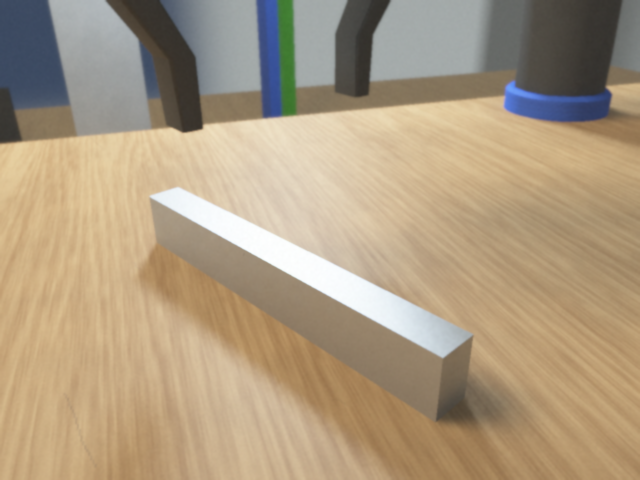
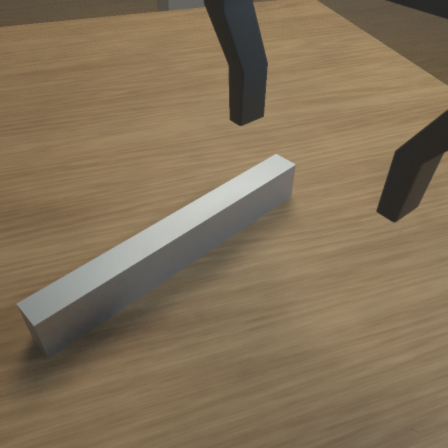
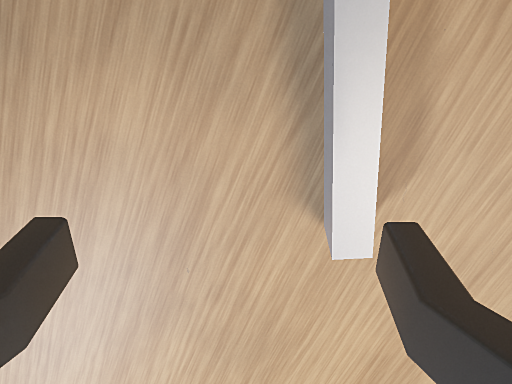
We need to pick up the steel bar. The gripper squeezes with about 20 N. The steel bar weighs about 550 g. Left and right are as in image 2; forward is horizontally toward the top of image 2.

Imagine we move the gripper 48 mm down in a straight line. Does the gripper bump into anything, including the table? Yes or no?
Yes
